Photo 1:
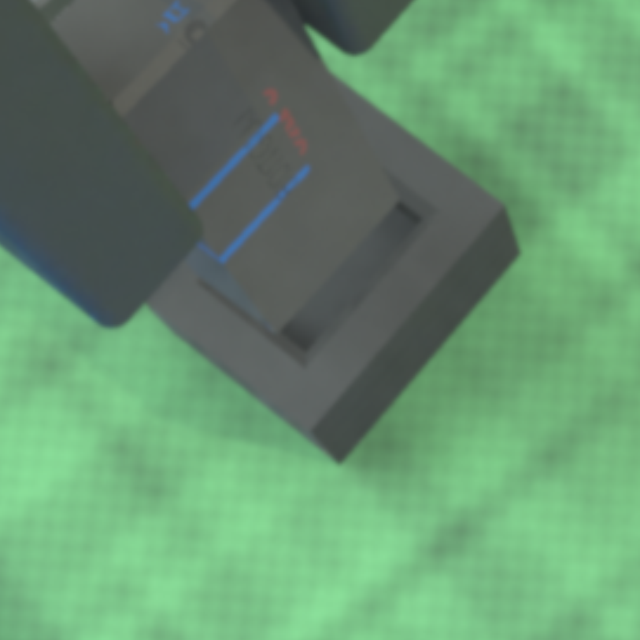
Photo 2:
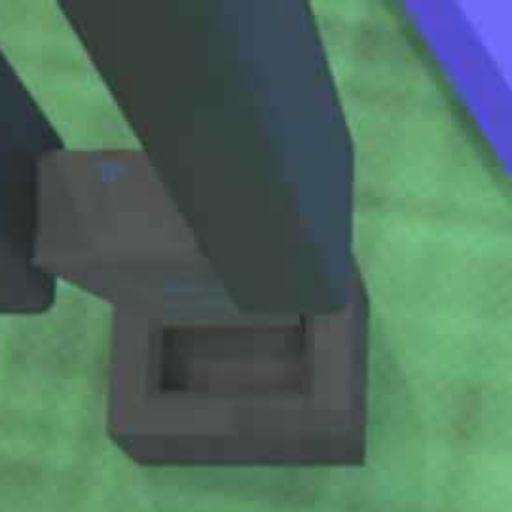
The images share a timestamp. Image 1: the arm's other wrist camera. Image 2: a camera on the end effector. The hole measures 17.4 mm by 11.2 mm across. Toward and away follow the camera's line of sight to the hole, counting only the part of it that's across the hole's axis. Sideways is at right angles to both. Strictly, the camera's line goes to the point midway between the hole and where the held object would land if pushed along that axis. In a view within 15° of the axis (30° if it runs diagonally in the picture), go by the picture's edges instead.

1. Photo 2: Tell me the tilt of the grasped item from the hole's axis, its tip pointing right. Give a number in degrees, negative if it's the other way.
+8.2
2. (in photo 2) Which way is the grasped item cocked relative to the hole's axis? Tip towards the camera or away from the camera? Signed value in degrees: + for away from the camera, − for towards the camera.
+7.3
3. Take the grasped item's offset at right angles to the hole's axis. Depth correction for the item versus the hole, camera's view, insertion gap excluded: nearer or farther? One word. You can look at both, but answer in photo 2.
nearer
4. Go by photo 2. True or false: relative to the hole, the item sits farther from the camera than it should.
True
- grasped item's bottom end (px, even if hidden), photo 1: (300, 241)
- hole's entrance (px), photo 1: (318, 246)
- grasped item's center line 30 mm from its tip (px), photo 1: (178, 57)
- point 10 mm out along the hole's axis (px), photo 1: (296, 211)
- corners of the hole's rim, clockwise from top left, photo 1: (333, 146), (420, 213), (303, 348), (215, 279)
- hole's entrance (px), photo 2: (231, 343)
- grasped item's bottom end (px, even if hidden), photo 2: (228, 281)
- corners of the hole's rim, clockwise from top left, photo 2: (161, 299), (304, 299), (301, 387), (156, 387)
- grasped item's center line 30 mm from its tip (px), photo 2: (142, 221)
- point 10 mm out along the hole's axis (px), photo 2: (212, 314)
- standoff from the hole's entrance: 12.2 mm
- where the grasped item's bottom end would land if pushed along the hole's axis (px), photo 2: (250, 319)
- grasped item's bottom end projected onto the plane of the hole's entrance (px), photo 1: (327, 282)
